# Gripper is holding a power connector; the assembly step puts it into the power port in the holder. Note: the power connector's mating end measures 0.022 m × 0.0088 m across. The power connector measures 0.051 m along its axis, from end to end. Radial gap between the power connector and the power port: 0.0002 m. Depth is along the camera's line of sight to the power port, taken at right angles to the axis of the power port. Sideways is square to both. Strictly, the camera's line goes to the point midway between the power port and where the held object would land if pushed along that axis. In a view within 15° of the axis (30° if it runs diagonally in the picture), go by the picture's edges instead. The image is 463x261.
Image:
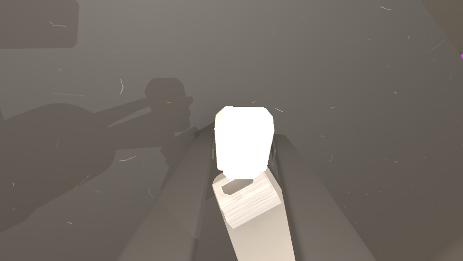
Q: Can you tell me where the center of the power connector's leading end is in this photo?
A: (241, 172)

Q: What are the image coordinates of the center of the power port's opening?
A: (238, 183)

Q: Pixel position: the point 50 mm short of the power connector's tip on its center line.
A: (244, 115)

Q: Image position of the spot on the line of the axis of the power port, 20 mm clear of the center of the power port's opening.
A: (227, 166)

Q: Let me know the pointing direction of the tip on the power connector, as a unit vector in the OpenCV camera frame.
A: [0.00, 0.64, 0.76]

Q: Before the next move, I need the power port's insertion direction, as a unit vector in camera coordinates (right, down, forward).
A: [0.35, 0.65, 0.67]

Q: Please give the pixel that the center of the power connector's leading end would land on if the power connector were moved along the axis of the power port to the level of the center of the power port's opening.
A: (245, 180)

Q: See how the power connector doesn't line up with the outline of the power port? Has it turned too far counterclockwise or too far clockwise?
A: clockwise

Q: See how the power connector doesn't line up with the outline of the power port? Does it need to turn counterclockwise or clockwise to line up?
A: counterclockwise

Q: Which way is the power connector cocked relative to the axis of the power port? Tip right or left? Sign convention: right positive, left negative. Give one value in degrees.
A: -17

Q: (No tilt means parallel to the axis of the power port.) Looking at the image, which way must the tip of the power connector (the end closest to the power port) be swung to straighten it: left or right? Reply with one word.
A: right

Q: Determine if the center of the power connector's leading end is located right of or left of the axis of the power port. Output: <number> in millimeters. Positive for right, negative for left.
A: +4.7

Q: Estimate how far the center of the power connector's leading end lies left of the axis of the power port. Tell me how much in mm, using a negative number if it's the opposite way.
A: -4.7

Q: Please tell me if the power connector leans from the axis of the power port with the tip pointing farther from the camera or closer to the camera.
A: Farther

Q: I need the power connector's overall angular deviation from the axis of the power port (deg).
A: 21°
